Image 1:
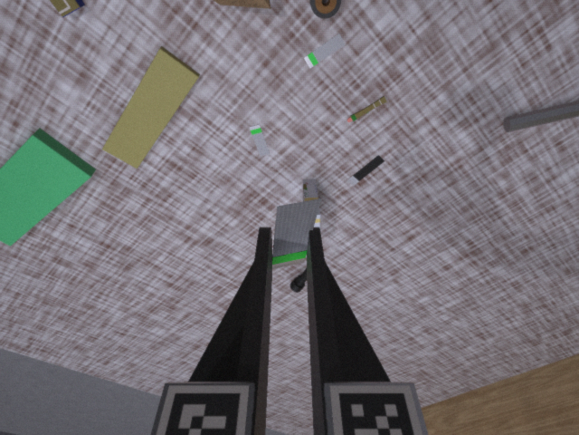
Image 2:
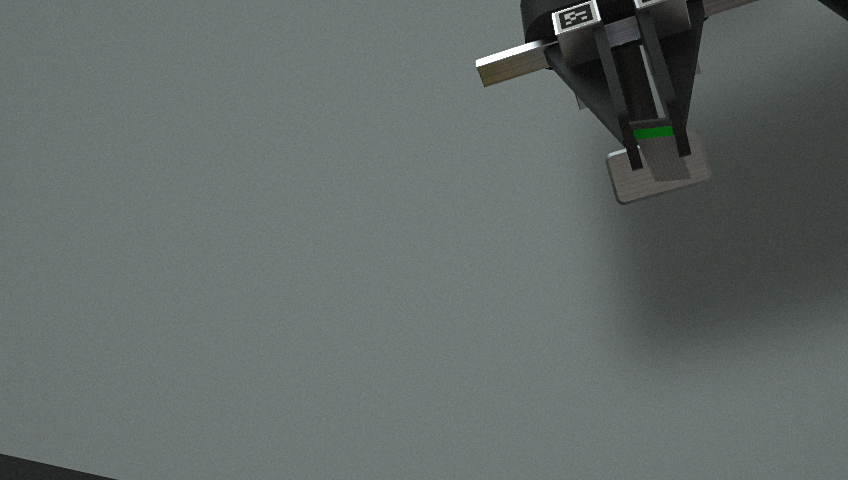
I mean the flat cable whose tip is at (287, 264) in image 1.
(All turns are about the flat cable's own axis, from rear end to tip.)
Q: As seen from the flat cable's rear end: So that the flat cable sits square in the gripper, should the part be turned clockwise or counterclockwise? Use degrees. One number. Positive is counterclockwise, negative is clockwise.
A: -15
